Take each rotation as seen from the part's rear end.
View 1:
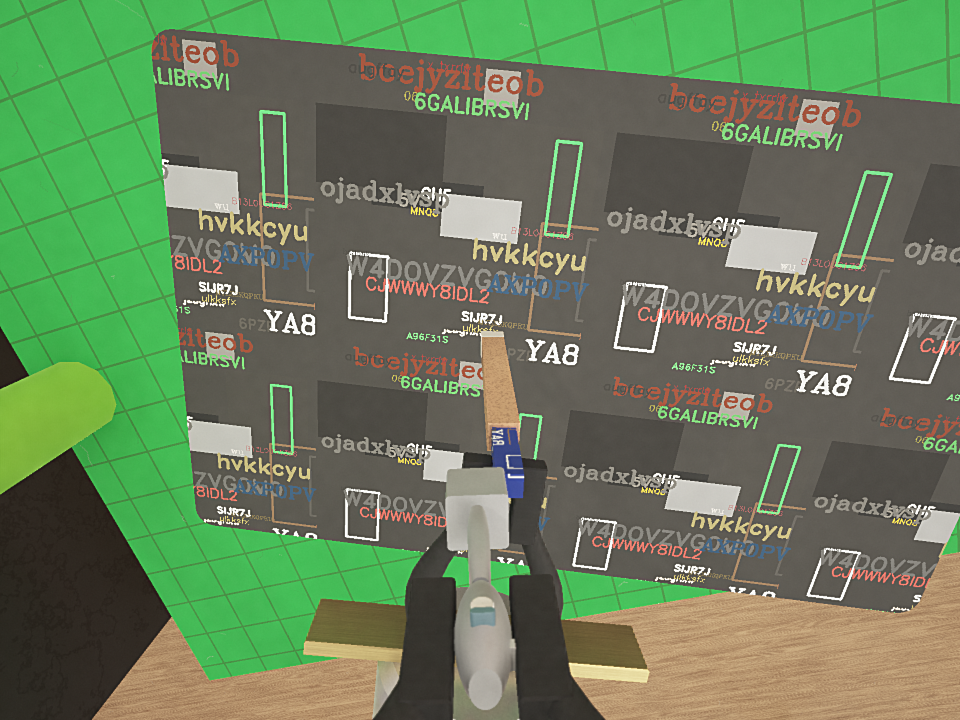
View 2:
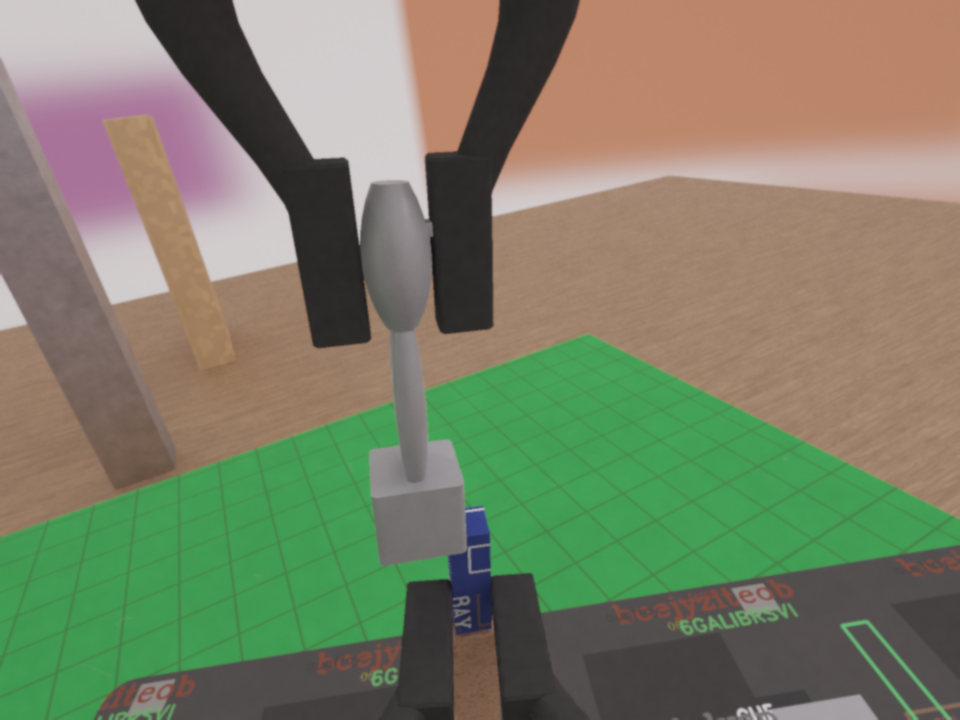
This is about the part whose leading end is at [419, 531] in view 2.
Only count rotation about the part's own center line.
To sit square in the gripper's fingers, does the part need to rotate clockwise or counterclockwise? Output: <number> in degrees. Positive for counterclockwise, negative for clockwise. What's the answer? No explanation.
0
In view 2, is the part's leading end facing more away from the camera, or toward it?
away
